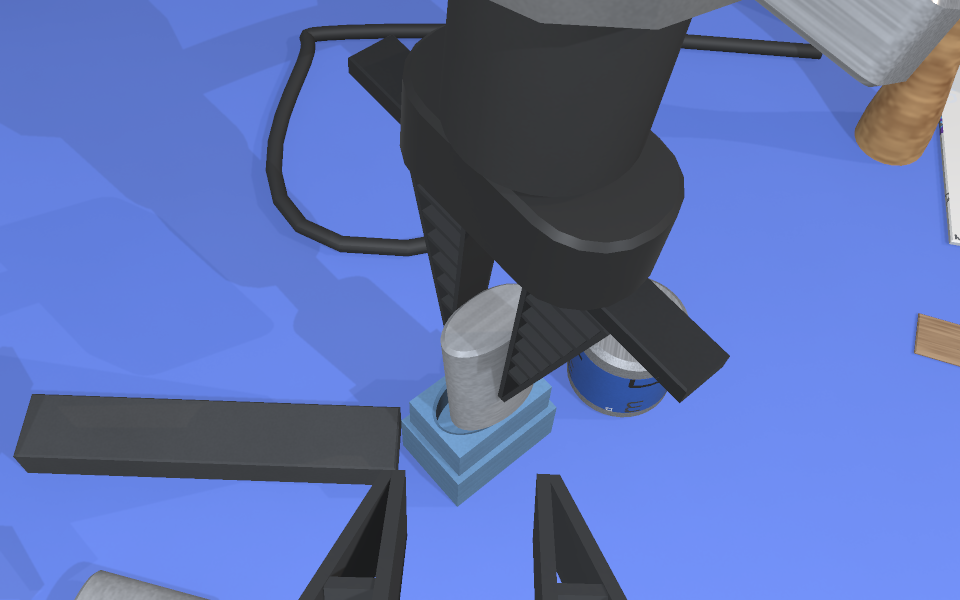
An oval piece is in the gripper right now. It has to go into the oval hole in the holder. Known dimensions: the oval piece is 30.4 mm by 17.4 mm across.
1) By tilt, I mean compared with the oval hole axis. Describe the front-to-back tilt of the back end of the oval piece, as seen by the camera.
Leaning away from the camera
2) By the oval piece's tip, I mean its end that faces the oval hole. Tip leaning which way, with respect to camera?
Toward the camera.
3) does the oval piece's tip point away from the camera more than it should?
no
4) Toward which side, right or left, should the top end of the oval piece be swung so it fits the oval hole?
right
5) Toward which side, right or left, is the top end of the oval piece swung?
left
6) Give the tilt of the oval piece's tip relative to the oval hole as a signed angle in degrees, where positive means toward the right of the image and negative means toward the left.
+4°
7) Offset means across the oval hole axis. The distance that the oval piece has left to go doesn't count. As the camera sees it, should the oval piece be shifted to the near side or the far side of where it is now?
the far side
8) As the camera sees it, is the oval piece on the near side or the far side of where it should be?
the near side
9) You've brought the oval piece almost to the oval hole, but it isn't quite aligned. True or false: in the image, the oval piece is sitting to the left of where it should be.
False
